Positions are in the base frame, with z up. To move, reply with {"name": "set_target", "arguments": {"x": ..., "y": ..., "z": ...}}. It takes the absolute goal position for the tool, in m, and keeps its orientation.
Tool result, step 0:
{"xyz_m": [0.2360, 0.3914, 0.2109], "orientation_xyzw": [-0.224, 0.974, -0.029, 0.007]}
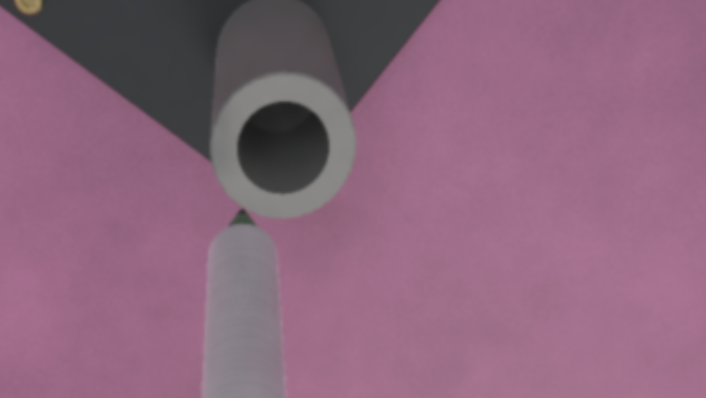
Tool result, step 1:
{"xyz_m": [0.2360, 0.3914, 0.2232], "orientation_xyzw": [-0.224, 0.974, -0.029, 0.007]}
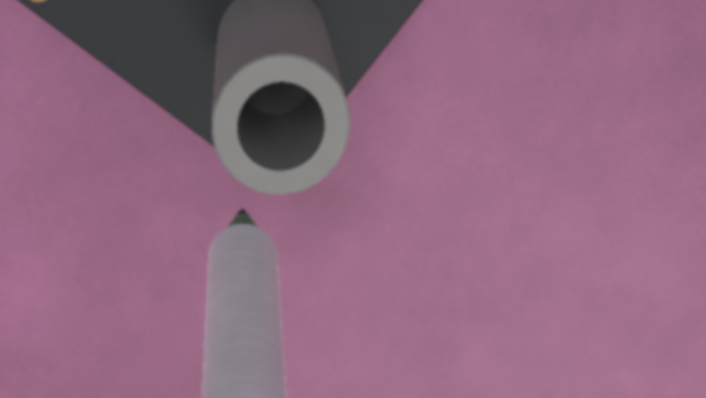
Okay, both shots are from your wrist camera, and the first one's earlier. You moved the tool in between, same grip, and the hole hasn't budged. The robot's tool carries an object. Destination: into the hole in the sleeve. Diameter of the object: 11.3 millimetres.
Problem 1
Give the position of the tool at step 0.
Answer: [0.2360, 0.3914, 0.2109]

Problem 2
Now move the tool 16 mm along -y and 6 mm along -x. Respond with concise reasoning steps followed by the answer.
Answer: Now at [0.2360, 0.3914, 0.2232]
Move by [-0.0060, -0.0160, 0.0000]
x: 0.2360 - 0.0060 = 0.2300
y: 0.3914 - 0.0160 = 0.3754
z: 0.2232 + 0.0000 = 0.2232
So: {"name": "set_target", "arguments": {"x": 0.2300, "y": 0.3754, "z": 0.2232}}
